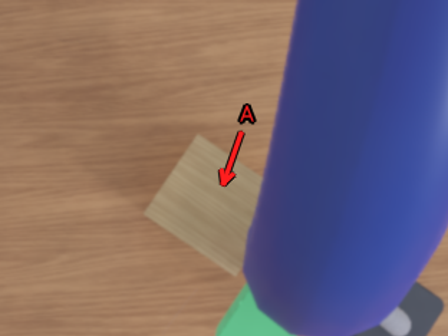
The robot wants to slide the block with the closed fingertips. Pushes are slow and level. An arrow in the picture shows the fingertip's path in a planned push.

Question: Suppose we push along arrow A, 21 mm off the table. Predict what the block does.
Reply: It slides along with almost no turn.
